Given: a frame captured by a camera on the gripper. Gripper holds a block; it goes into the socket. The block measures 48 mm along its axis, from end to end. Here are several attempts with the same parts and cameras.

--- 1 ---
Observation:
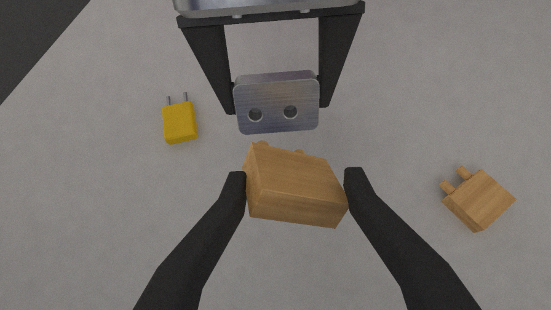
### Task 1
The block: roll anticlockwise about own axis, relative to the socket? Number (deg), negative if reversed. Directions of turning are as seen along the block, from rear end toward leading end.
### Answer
-25

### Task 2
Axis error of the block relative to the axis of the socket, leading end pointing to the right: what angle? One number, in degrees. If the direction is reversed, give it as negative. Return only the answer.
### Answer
-9

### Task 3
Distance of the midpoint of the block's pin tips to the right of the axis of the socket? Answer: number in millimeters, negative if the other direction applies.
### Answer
2.7

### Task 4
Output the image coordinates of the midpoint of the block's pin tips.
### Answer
(280, 150)

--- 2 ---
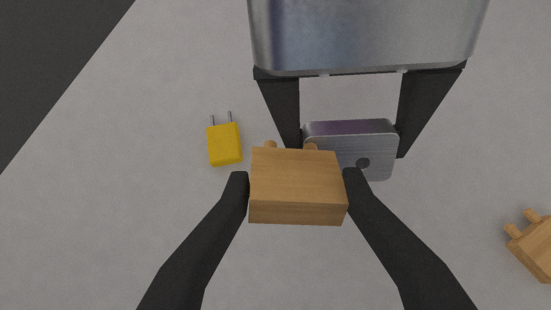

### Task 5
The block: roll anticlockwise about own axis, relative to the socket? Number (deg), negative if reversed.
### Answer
-10

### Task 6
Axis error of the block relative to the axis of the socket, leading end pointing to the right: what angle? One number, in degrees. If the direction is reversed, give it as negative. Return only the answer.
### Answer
-3

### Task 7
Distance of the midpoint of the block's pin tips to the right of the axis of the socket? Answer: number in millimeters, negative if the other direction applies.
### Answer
-28.5

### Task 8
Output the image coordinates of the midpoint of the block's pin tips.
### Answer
(289, 146)

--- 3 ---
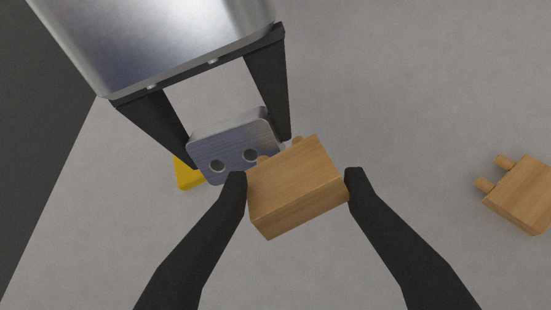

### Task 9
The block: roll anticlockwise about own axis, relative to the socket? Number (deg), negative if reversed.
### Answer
6

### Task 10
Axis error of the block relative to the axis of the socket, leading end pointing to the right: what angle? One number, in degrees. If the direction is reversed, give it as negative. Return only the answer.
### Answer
-12

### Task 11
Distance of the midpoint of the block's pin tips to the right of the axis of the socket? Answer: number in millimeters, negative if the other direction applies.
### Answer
26.1

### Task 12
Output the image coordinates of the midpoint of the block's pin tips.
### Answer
(280, 151)

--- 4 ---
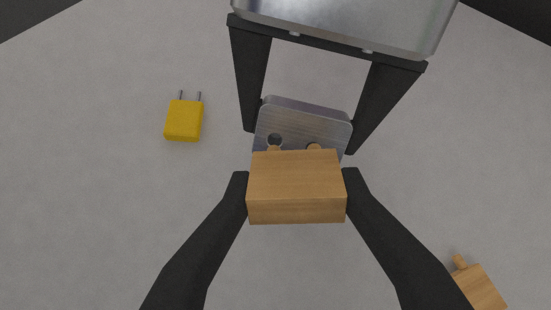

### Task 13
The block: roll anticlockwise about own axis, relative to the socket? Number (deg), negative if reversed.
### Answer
16

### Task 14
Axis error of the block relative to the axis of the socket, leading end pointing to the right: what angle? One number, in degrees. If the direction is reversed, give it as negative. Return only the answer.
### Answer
-3

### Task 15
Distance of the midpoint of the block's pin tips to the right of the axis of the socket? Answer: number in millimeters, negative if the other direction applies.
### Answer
0.3

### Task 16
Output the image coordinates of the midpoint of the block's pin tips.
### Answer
(293, 149)

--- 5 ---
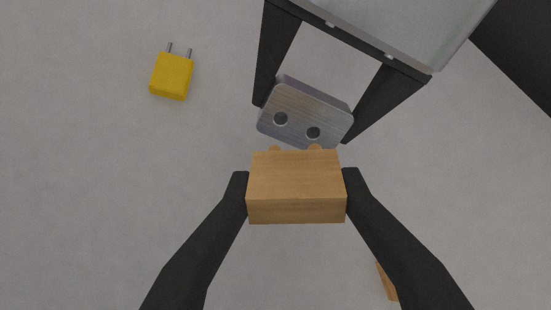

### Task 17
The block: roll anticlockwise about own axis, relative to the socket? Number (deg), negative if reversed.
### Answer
29

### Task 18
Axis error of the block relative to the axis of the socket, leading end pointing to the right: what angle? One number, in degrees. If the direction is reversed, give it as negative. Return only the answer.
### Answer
0

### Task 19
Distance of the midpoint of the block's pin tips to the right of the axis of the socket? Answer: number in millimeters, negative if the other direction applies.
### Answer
-2.3

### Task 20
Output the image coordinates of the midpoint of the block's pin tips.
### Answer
(294, 149)
